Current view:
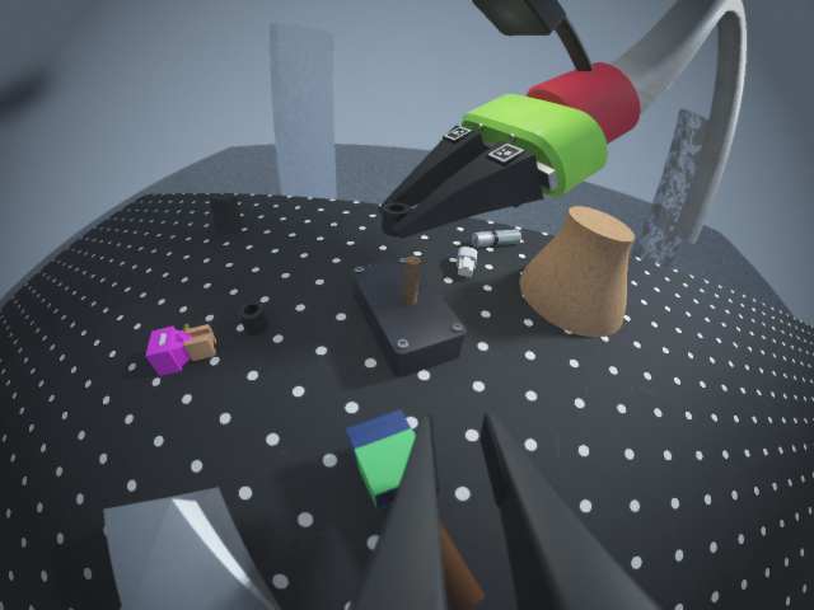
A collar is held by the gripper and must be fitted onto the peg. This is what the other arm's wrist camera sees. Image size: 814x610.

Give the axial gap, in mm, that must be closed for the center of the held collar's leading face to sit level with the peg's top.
2.5 mm

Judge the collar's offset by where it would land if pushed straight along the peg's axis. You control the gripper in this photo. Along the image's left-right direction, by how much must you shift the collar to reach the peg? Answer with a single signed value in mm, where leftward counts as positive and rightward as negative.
-11.0 mm

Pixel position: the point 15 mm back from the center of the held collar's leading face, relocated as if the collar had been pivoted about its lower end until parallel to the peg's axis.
x=396, y=208

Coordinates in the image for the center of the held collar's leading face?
x=395, y=230

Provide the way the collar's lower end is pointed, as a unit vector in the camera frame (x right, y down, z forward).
[-0.05, 0.76, 0.65]

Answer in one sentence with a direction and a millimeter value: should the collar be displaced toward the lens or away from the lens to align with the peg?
It should be displaced 30.5 mm toward the lens.

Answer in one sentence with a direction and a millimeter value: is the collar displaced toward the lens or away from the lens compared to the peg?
It is displaced 30.5 mm away from the lens.

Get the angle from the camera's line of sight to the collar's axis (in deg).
63 deg

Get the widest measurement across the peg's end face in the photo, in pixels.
15 px

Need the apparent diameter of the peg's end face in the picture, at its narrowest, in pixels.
8 px

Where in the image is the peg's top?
x=413, y=260
